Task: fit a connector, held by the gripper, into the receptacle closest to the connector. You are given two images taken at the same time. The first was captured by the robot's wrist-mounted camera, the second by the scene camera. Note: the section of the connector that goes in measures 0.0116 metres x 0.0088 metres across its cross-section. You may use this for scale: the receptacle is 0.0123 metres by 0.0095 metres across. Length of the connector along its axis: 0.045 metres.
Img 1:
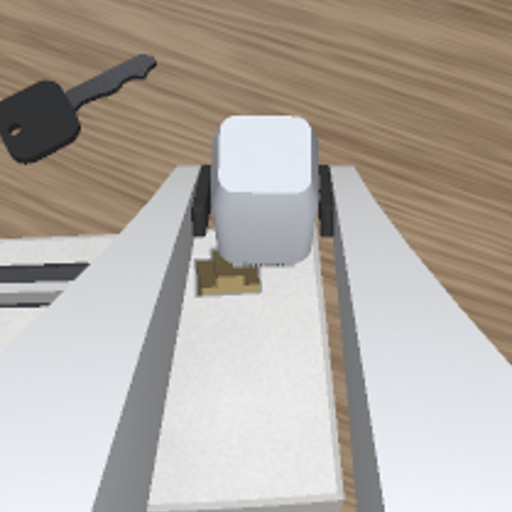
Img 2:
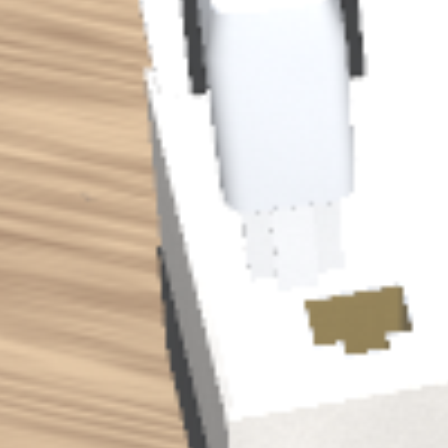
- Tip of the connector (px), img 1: (264, 250)
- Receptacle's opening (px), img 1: (227, 276)
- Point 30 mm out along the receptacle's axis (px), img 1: (217, 210)
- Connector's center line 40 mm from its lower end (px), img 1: (265, 166)
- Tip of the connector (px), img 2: (294, 257)
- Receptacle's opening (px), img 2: (358, 315)
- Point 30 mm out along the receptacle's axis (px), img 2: (353, 155)
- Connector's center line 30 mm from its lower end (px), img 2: (276, 72)
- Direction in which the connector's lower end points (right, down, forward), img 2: [0.04, 0.59, 0.80]
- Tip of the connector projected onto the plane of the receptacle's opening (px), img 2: (298, 323)
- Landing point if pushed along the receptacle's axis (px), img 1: (265, 275)
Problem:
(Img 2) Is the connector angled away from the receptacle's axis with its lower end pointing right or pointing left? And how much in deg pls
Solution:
Right, 2°
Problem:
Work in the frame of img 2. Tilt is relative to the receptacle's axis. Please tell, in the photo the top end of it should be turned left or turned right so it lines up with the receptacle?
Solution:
right
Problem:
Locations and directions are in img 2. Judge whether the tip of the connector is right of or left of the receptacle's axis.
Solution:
Left
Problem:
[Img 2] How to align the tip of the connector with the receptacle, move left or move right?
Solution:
Right
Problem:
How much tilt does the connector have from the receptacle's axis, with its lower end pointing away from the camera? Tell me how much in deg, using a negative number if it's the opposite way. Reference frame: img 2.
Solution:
-5
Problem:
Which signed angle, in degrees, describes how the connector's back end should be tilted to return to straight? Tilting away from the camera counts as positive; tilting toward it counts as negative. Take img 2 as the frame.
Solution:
-5°
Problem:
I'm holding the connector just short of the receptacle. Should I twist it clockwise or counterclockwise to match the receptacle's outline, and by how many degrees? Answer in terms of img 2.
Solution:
Counterclockwise, 5 degrees.
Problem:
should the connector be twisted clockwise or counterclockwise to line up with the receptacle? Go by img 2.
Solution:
counterclockwise
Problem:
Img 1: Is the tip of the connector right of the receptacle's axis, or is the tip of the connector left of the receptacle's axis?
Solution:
Right
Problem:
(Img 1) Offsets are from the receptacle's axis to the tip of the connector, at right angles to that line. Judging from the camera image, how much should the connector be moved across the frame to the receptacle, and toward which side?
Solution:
7.5 mm toward the left
